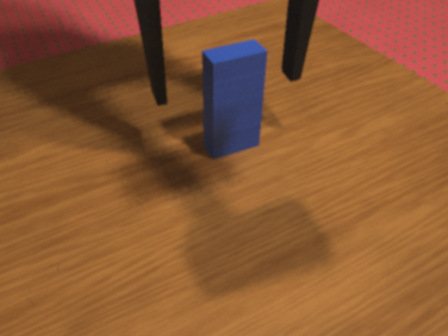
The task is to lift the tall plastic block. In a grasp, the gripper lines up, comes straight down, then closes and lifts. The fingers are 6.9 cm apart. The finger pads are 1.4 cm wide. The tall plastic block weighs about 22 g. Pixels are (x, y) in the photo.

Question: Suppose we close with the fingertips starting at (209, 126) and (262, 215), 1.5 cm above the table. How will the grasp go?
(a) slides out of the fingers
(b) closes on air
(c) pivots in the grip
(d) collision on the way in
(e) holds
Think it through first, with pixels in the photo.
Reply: Way in: a finger hits the tall plastic block at (202, 51).
Answer: d
